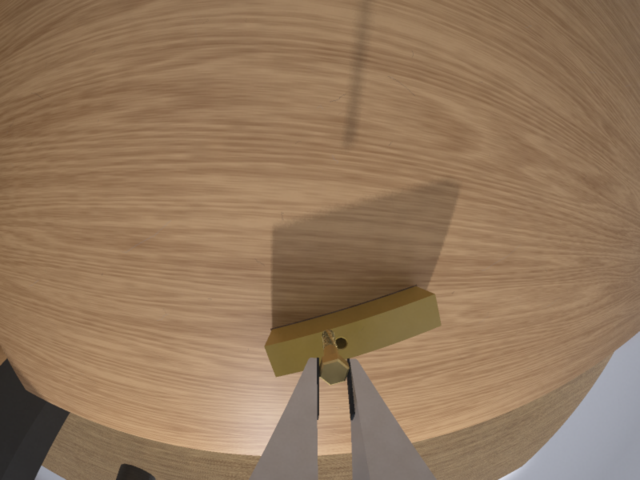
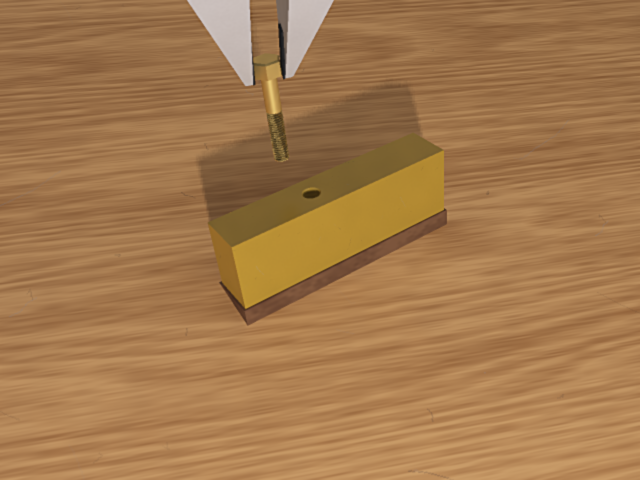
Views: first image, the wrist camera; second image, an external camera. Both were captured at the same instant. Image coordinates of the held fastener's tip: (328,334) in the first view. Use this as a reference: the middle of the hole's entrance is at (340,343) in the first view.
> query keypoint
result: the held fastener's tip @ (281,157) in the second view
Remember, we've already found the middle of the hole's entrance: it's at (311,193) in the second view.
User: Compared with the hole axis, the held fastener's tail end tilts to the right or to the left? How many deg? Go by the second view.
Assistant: Left, 0.3°

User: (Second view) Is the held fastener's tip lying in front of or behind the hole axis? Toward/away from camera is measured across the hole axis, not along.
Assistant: Behind
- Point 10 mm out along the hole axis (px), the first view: (342,350)
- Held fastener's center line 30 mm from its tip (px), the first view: (332,361)
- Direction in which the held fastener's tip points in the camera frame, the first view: [-0.02, 0.01, 1.00]
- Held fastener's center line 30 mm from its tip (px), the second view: (269,85)
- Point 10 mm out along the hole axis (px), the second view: (308,170)
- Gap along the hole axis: 12.4 mm
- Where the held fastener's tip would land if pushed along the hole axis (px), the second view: (285,185)
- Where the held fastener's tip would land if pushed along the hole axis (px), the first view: (326,327)

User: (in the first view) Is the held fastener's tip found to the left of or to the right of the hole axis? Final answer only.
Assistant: Left

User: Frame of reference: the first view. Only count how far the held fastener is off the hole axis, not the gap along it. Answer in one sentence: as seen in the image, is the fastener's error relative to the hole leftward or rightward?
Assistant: Its error is leftward.
